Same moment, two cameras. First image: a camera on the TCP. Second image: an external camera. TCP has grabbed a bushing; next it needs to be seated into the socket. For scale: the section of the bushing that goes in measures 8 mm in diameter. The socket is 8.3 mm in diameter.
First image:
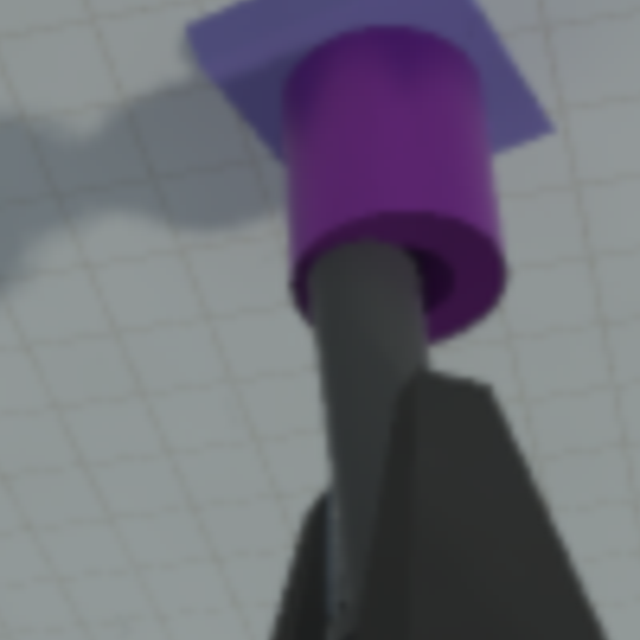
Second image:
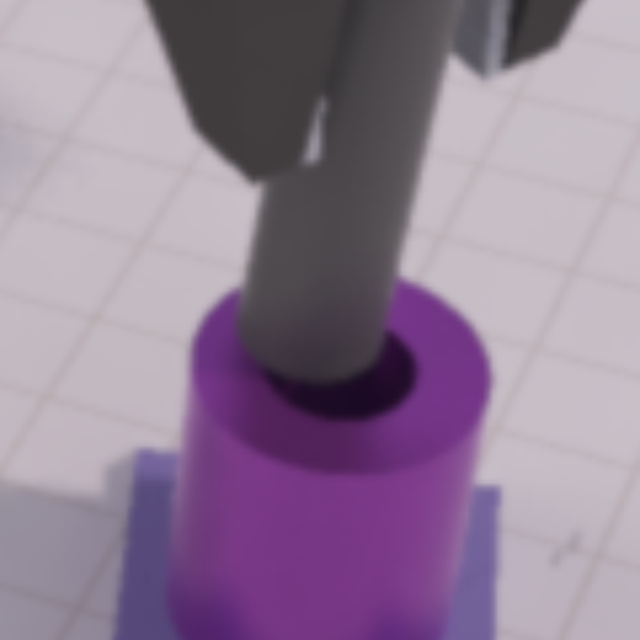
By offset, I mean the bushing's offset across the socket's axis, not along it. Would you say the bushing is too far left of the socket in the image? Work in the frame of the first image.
Yes
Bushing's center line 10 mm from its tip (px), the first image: x=377, y=385
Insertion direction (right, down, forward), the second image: [0.07, 0.69, 0.72]
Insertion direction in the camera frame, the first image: [-0.04, -0.76, 0.65]
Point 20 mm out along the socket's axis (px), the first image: x=419, y=511
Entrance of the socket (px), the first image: x=399, y=283
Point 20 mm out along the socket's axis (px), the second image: x=380, y=90
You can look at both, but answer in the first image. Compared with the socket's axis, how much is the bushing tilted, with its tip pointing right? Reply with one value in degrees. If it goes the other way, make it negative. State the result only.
-3
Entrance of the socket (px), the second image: x=340, y=367
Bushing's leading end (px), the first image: x=362, y=278
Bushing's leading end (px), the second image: x=308, y=328
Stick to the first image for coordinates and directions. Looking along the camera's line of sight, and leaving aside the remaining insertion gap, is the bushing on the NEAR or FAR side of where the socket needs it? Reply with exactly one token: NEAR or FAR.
NEAR
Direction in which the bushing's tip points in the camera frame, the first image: [-0.09, -0.74, 0.67]
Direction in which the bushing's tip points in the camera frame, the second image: [0.01, 0.69, 0.72]
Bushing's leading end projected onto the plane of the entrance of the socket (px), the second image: x=308, y=333
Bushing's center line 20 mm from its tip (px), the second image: x=368, y=51
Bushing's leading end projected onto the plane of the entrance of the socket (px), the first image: x=362, y=274
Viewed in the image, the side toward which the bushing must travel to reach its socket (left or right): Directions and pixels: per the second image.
Right
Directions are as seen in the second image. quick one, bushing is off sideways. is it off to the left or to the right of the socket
to the left
